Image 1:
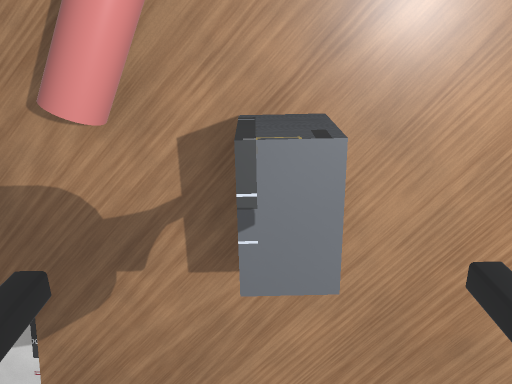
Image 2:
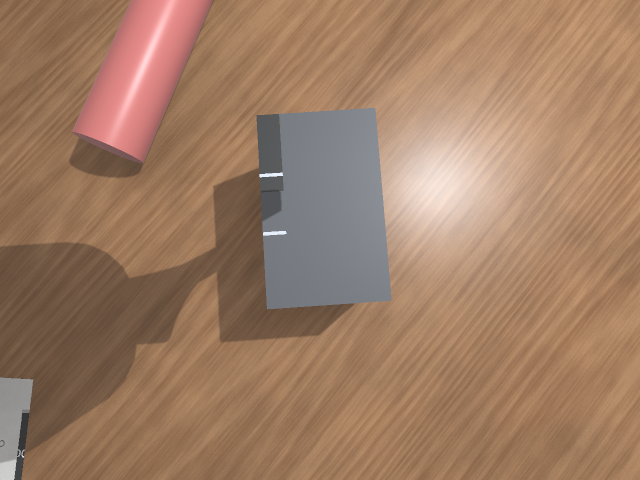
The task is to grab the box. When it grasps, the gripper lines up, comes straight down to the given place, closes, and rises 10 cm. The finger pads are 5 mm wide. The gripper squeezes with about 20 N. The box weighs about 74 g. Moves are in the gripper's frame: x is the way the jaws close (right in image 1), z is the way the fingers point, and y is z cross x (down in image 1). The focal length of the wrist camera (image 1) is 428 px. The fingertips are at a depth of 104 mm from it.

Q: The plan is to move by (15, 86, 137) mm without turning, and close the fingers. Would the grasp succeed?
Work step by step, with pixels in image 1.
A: Open fingertips: (199, 283) and (364, 279)
Their height above the table: 34 mm
Way in: clear.
Between the pads: nothing. They close 9 mm to the side of it.
Answer: No
